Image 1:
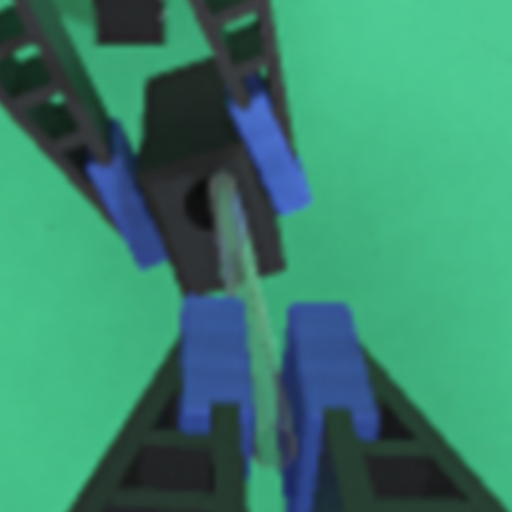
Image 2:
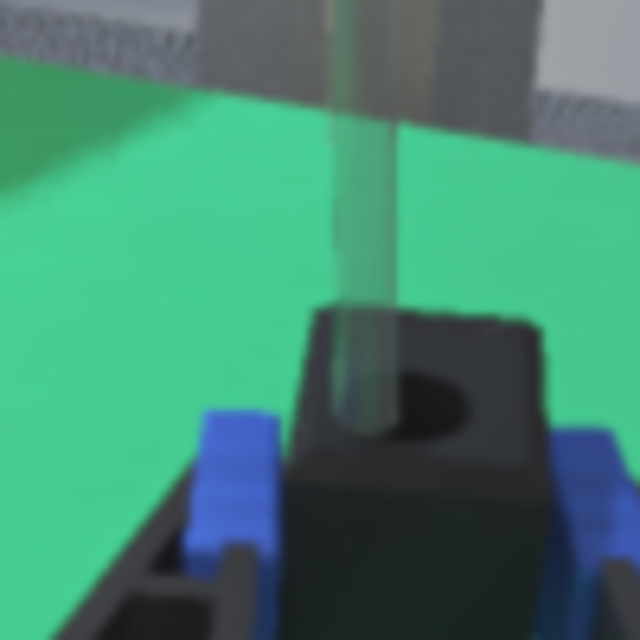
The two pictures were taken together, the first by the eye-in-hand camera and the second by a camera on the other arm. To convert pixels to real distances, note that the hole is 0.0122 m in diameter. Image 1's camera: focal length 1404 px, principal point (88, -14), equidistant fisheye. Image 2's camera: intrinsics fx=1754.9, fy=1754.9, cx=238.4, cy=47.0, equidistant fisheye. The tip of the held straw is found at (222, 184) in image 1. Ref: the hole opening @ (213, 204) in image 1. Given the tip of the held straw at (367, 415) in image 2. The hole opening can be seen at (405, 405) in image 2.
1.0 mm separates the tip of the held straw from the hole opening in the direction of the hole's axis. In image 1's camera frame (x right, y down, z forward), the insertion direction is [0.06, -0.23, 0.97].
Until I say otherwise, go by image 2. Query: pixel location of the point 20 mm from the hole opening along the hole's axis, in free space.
(423, 198)
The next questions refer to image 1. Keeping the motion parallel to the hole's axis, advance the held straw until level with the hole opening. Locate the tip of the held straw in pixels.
(222, 183)
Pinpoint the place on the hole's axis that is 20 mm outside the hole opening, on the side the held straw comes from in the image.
(215, 243)
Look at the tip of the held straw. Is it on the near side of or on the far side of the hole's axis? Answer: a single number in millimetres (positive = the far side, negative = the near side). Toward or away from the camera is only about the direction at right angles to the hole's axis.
-4.5
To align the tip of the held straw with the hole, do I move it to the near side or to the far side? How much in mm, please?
far side, 4.5 mm
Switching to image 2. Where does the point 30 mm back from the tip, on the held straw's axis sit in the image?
(363, 113)
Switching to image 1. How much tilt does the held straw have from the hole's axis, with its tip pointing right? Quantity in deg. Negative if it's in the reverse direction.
-1.4
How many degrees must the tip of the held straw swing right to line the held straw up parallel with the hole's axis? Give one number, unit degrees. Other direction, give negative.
+1.4
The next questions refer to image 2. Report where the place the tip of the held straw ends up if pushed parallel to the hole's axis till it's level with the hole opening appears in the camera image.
(366, 425)
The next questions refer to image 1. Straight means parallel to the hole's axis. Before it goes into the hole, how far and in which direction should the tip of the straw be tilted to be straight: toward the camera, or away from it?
9.5° toward the camera
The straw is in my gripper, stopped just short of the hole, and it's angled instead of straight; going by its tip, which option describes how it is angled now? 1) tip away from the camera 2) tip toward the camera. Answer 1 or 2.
1
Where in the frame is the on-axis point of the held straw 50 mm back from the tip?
(234, 244)
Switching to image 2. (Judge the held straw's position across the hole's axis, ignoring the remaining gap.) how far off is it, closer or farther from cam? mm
closer, 3.8 mm
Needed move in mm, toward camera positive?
-3.8 mm
